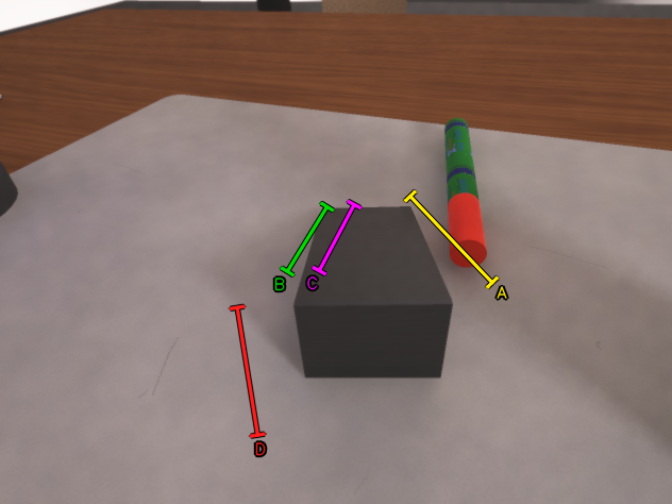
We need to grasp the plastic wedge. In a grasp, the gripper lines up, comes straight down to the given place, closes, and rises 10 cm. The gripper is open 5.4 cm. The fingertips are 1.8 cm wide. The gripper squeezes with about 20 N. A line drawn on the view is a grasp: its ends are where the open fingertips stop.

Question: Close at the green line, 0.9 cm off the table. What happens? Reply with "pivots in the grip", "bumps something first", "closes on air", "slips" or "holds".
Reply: slips
